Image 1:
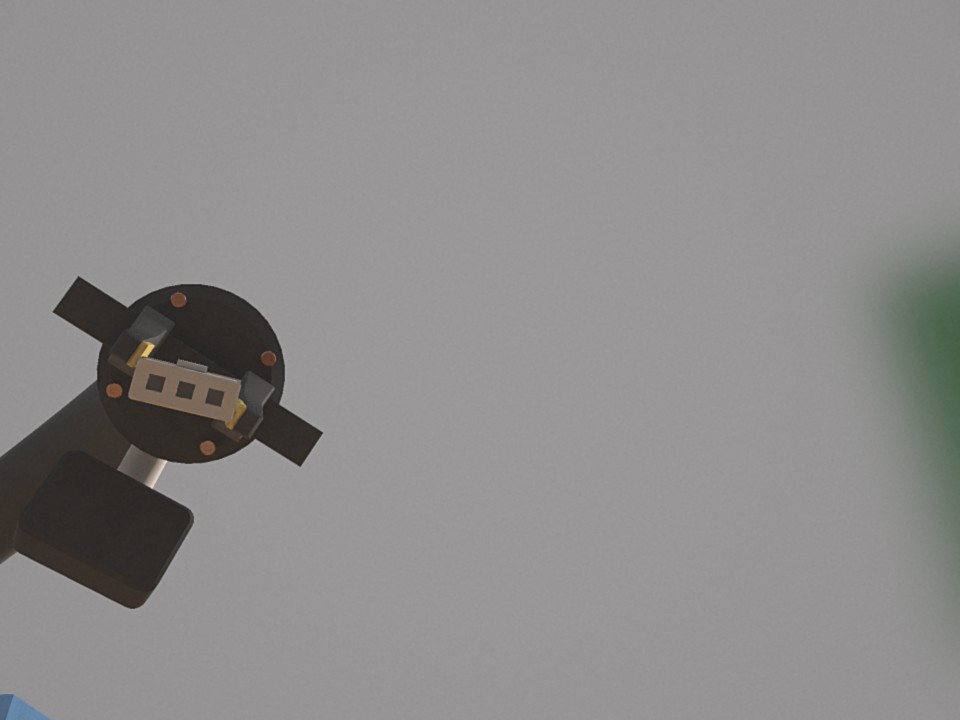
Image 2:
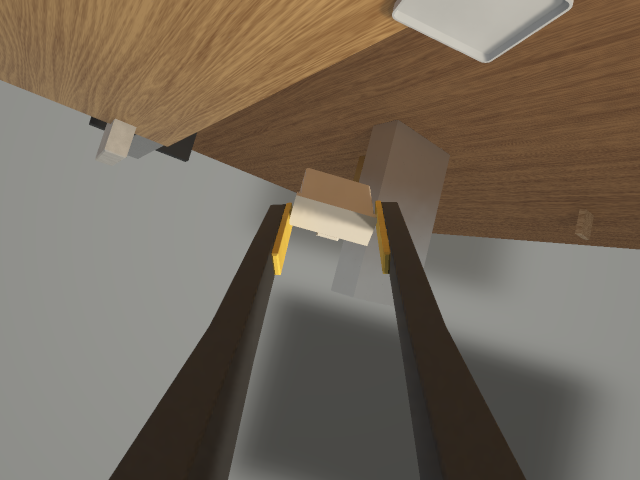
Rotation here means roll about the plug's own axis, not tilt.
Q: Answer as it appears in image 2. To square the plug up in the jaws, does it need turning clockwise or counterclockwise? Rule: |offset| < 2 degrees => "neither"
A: counterclockwise
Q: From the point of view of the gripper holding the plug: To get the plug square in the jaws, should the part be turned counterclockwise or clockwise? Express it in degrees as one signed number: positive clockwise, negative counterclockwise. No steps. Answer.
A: -19
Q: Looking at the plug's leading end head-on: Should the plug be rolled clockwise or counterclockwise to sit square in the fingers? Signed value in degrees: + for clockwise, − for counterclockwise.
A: 19
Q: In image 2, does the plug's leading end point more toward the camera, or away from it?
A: away
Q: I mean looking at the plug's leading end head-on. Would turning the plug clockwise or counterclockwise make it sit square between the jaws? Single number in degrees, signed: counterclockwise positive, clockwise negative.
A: -19
